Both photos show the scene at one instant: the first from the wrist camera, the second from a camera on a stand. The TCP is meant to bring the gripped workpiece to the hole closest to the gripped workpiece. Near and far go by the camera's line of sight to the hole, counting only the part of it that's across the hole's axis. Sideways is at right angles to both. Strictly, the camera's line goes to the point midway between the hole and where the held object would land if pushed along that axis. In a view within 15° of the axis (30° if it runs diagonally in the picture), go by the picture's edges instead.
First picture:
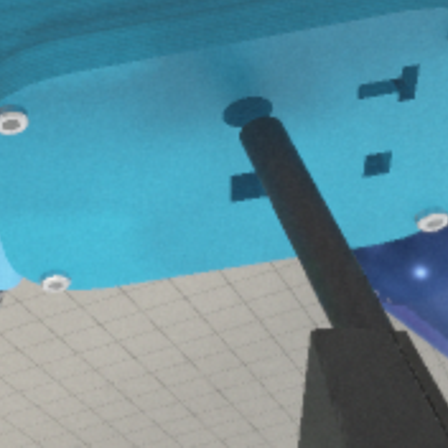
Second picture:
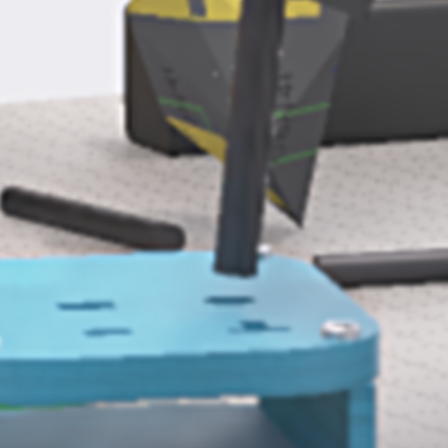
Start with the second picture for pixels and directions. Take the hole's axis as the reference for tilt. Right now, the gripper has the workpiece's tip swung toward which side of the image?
Left
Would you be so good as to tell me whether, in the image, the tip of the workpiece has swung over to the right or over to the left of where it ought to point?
It has swung 6° over to the left.
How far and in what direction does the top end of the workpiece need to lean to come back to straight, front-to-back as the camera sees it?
3° away from the camera
